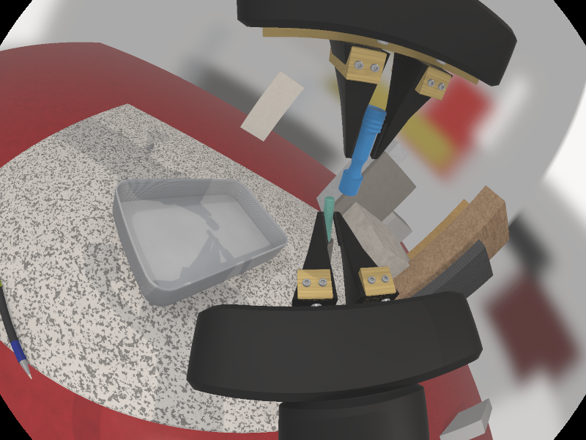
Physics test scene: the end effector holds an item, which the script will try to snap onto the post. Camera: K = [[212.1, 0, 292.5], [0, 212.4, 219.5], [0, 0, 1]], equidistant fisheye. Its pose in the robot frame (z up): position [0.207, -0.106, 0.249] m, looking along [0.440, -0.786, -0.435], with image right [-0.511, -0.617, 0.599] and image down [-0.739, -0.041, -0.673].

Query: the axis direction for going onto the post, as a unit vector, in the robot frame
[-0.41, -0.44, -0.80]
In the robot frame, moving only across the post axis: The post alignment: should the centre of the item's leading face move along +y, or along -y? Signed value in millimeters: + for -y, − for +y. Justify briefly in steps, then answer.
Move right ≈ -13.2 mm, along [-0.67, -0.45, 0.59]
Move farther from the camera ≈ -12.1 mm, along [0.61, -0.78, 0.11]
y: -13.2 × -0.45 + -12.1 × -0.78 = 15.4 mm
So: -15.4
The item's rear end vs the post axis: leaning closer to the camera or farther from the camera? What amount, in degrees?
13° closer
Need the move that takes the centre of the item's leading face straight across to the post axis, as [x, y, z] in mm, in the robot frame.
[1.4, 15.4, -9.1]
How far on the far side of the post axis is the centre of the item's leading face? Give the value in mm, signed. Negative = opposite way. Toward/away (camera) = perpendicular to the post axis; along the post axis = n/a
12.1
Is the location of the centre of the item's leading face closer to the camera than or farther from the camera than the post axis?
farther
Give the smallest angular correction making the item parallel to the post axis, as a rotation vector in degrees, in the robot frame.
[2, 14, -9]
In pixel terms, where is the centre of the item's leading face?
(347, 190)
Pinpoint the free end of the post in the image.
(329, 197)
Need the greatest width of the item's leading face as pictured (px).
20
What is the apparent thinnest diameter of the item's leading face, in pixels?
11
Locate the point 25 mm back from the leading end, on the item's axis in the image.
(357, 163)
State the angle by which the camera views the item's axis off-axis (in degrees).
57
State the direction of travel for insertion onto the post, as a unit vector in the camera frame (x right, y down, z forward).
[0.00, 0.86, 0.51]
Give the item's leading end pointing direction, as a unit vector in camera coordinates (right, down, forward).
[-0.13, 0.69, 0.71]
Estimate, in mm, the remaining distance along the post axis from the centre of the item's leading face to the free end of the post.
3.0 mm
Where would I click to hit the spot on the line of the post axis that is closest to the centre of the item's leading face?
(330, 194)
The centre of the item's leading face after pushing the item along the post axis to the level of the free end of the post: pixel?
(347, 193)
